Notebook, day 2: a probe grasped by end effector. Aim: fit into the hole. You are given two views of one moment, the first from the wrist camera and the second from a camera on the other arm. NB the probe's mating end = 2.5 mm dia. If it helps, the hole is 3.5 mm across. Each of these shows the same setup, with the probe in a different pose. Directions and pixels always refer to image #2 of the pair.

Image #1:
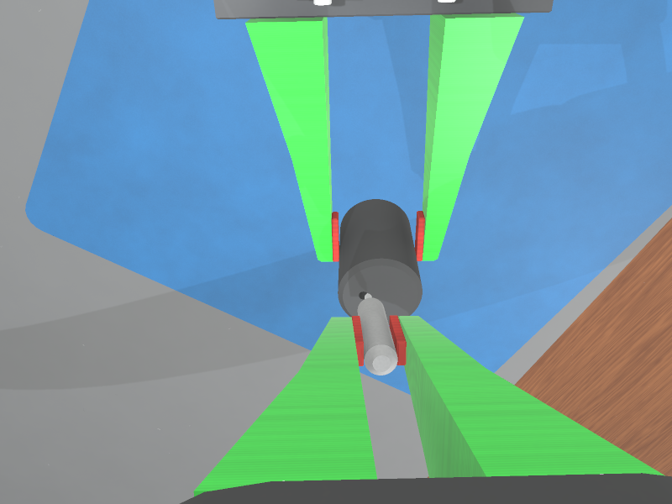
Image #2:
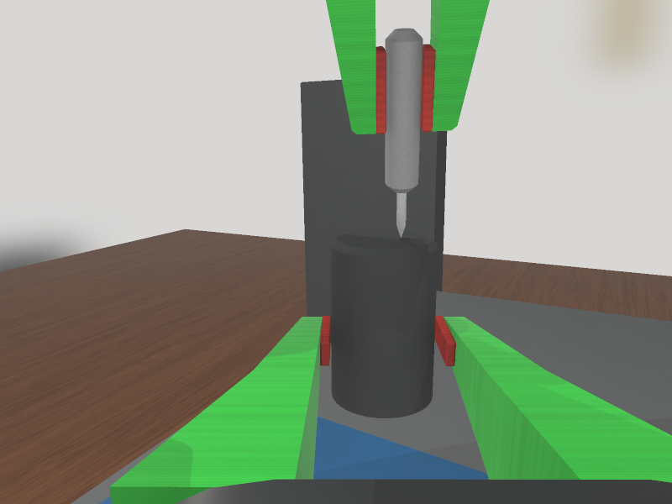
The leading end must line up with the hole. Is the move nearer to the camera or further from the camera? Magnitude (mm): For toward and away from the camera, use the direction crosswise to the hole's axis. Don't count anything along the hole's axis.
1.7 mm further
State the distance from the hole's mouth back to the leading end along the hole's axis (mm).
1.0

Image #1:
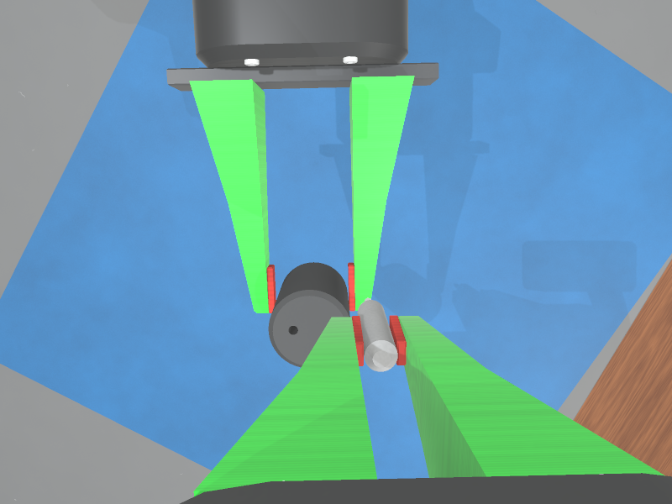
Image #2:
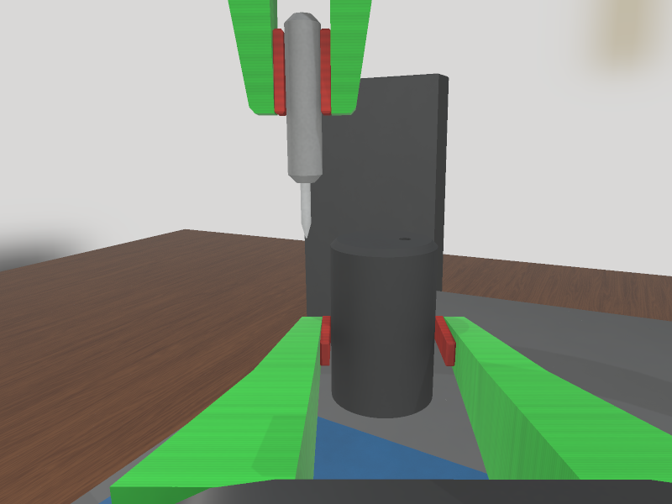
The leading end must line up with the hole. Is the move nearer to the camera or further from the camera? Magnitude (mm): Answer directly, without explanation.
12.8 mm further
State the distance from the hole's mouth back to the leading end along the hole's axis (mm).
2.8

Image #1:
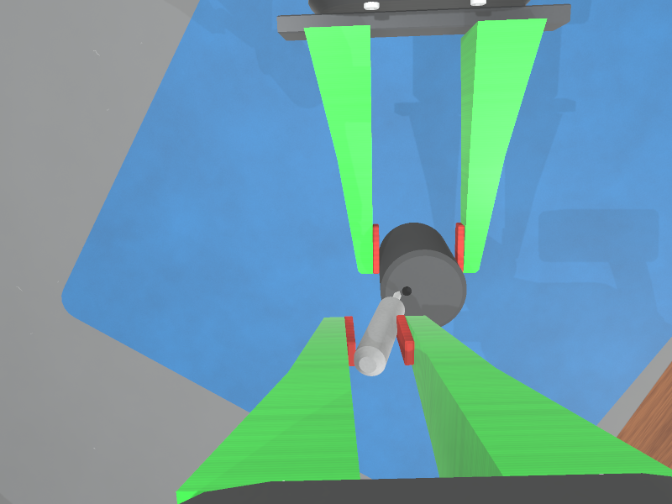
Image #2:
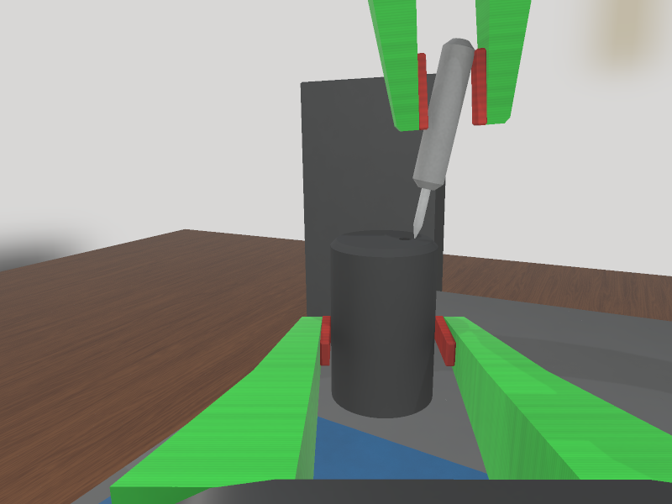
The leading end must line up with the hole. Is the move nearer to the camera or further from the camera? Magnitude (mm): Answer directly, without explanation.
0.4 mm nearer
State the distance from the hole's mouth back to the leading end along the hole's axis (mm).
0.2

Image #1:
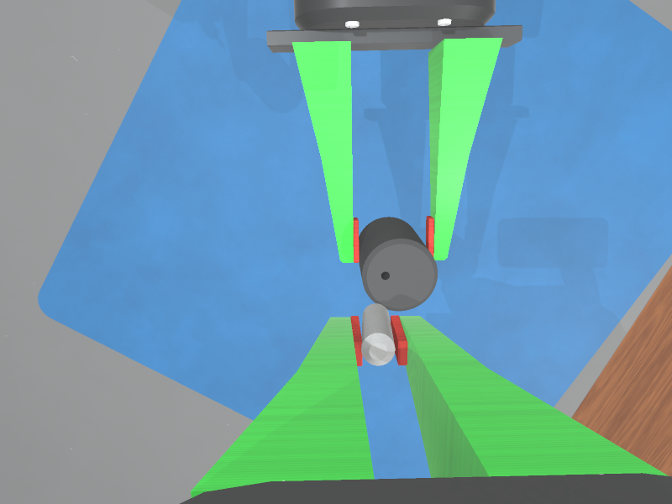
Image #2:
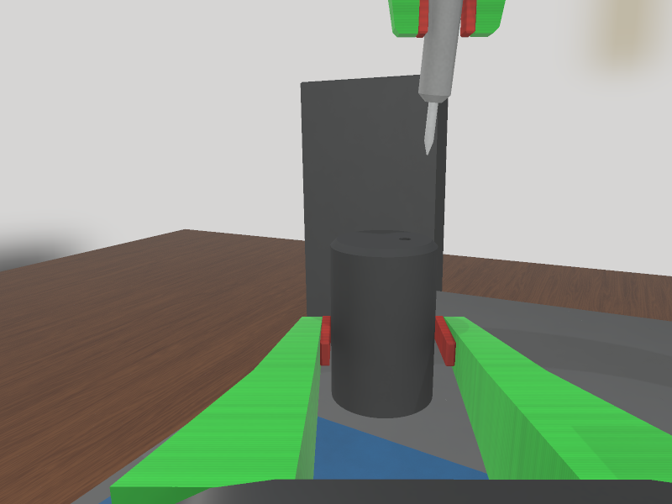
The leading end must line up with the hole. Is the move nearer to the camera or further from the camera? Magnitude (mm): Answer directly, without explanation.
4.5 mm nearer
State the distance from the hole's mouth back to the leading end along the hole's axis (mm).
23.1

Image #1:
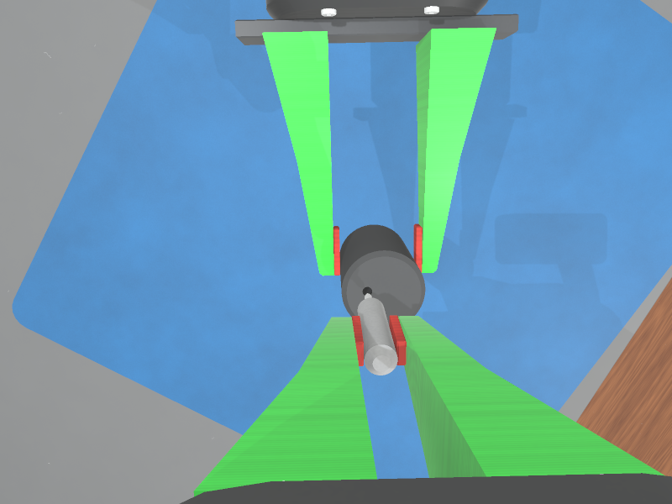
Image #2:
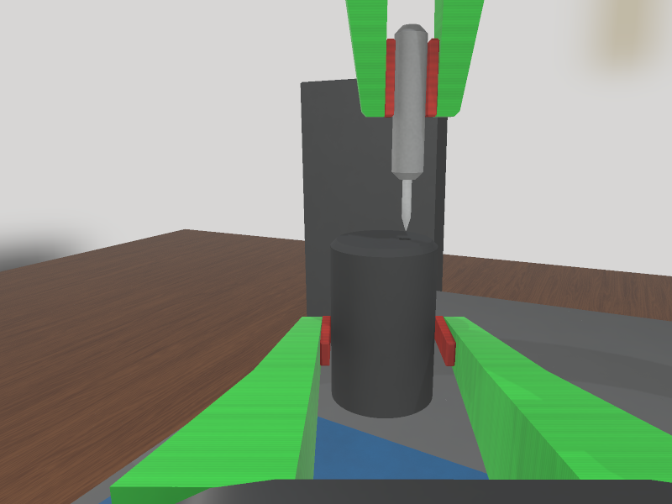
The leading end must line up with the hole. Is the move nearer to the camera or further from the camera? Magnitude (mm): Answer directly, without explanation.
0.1 mm further
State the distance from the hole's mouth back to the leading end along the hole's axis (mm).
2.5
